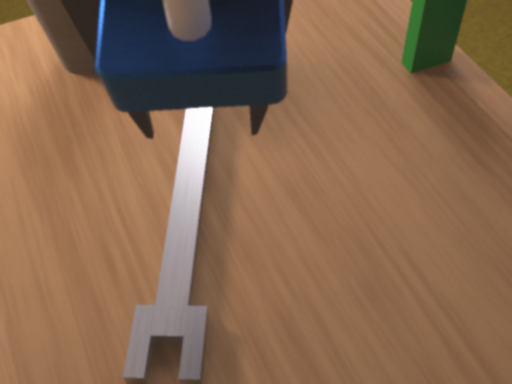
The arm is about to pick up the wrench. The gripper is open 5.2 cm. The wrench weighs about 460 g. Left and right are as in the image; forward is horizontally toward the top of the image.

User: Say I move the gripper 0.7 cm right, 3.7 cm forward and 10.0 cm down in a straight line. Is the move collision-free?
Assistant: No
